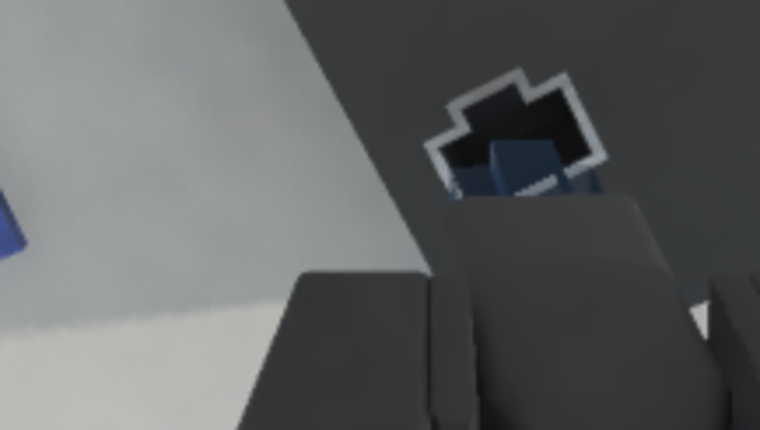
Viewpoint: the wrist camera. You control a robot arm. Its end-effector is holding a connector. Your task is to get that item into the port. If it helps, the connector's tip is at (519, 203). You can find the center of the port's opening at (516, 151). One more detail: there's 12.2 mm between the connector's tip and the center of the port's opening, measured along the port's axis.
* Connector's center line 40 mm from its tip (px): (584, 400)
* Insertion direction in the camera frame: [-0.04, -0.41, 0.91]
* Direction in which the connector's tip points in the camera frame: [-0.06, -0.42, 0.91]
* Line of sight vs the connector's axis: 19°
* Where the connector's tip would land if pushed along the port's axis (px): (508, 160)
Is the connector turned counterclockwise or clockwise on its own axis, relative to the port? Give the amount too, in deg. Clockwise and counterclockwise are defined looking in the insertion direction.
Clockwise, 27°
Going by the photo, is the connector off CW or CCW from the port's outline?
It's off 27° CW.
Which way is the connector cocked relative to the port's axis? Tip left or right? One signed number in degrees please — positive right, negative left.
-1
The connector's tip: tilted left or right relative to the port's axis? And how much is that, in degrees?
Left, 1°
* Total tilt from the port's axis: 1°
